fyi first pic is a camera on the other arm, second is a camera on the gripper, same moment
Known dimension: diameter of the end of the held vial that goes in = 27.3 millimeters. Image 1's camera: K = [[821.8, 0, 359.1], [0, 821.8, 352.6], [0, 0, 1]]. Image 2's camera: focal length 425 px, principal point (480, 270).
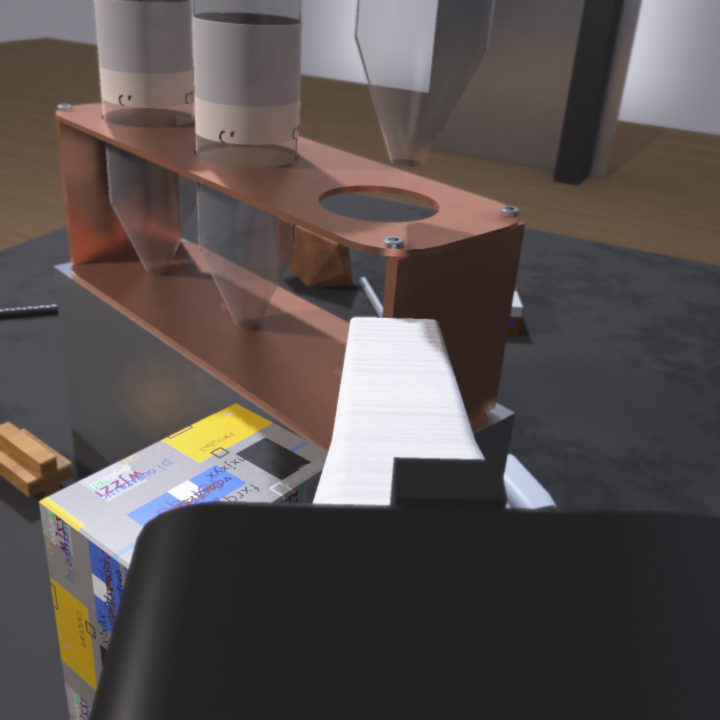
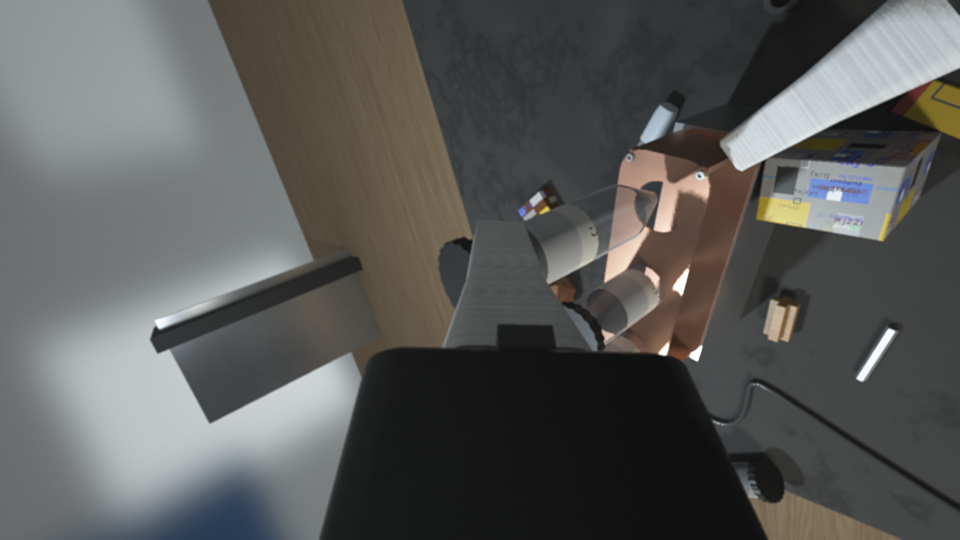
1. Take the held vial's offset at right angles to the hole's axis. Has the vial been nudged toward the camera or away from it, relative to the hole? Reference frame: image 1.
Toward it
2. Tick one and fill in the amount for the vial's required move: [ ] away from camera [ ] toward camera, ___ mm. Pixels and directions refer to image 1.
Away from camera, 7.7 mm
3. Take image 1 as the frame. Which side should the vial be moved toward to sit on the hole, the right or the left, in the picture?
left
